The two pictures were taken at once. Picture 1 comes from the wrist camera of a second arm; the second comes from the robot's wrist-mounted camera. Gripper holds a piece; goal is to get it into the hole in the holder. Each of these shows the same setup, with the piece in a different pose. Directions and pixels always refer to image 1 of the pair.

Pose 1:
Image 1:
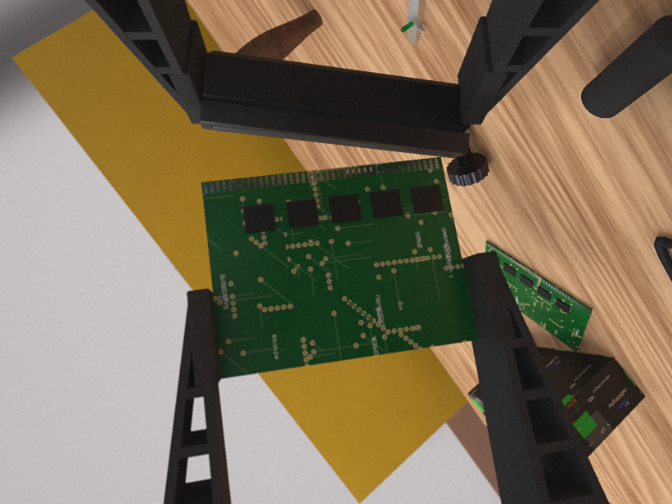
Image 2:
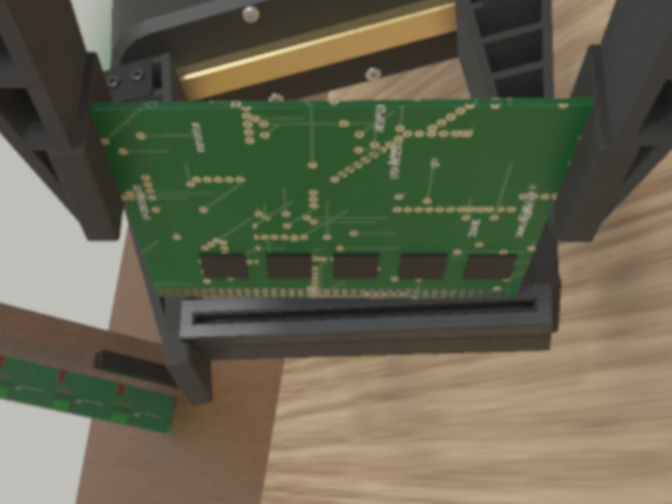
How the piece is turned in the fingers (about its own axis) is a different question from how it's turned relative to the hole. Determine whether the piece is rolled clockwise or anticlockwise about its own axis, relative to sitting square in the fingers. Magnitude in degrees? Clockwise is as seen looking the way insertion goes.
0°

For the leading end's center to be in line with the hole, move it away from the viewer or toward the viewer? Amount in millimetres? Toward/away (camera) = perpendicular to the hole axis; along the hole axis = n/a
Away, 1 mm

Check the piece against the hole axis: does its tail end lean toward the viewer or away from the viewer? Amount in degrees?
Toward, 9°

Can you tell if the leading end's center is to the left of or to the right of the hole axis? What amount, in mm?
Left, 3 mm

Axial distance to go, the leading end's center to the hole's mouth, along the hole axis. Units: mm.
10 mm

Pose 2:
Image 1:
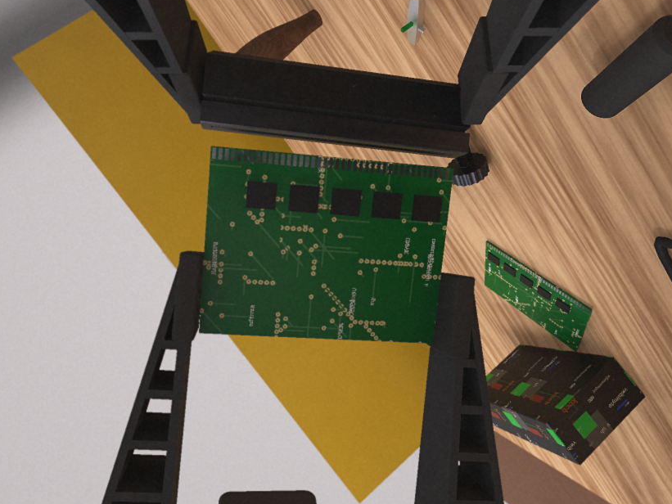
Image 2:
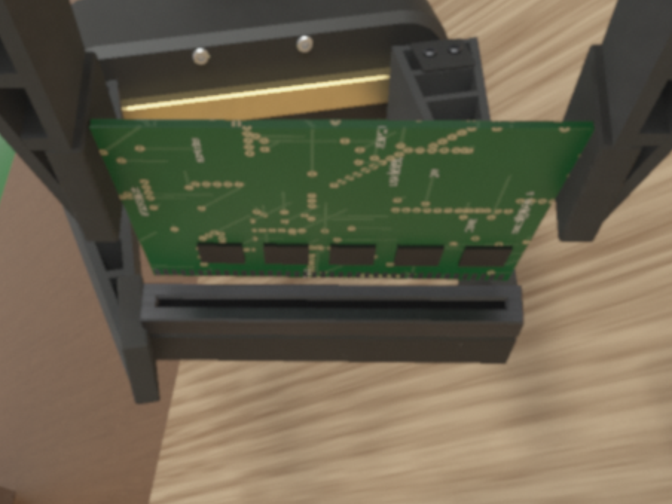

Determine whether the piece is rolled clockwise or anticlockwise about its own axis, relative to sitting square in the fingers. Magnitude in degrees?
0°

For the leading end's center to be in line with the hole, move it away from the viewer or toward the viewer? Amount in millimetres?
Away, 4 mm

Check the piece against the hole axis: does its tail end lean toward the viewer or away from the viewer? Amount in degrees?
Away, 8°

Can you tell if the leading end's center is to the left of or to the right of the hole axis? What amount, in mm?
Right, 1 mm

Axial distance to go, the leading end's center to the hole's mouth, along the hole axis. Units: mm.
6 mm
